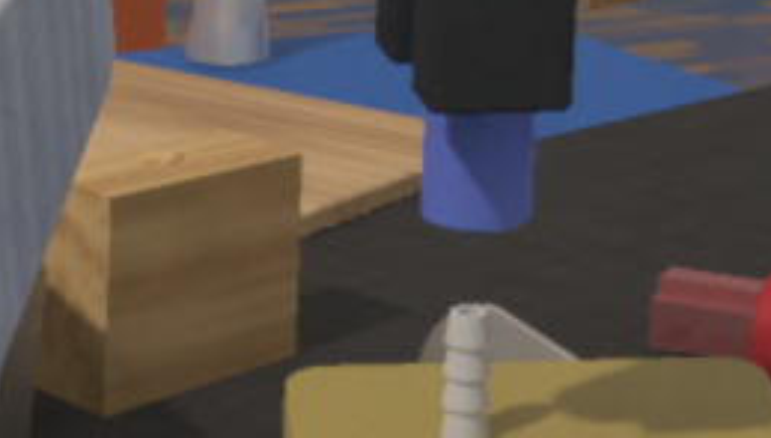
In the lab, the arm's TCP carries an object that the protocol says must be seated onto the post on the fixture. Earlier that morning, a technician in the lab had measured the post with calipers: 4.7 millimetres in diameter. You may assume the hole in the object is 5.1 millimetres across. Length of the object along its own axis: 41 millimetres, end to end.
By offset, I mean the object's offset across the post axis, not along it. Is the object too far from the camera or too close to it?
Too close to the camera, by 4.3 mm.
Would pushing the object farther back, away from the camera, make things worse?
No
